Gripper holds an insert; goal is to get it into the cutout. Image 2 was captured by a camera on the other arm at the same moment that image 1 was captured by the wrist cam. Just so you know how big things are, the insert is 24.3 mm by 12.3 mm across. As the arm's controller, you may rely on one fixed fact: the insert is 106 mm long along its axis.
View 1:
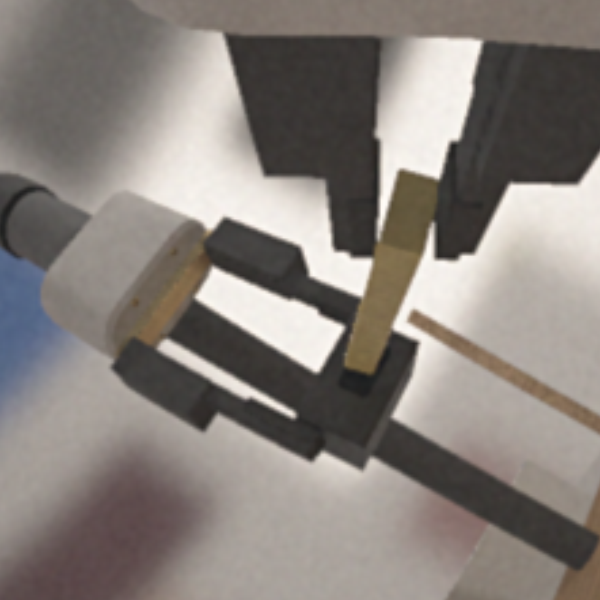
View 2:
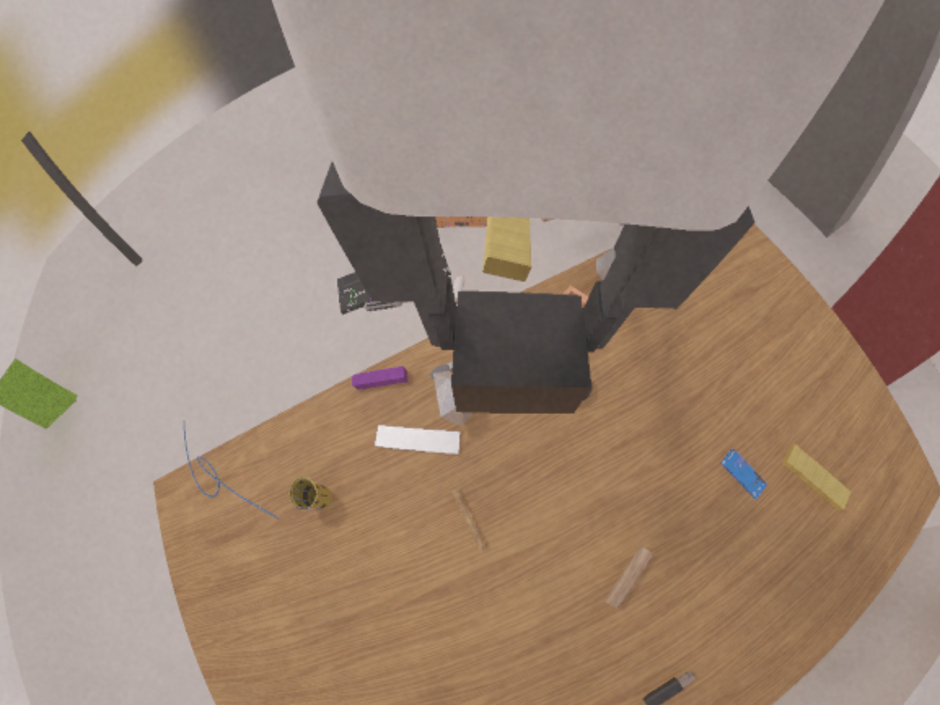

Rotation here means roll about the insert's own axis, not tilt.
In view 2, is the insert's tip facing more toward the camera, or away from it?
toward
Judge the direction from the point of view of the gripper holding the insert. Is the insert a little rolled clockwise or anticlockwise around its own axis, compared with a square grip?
clockwise
